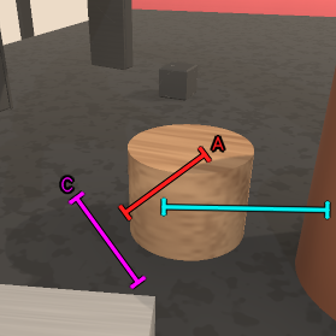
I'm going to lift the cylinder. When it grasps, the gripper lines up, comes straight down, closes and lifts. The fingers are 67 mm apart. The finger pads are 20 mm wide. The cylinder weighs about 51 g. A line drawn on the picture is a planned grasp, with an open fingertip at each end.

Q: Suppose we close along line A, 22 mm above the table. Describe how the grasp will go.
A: It's held firmly, and lifts cleanly.
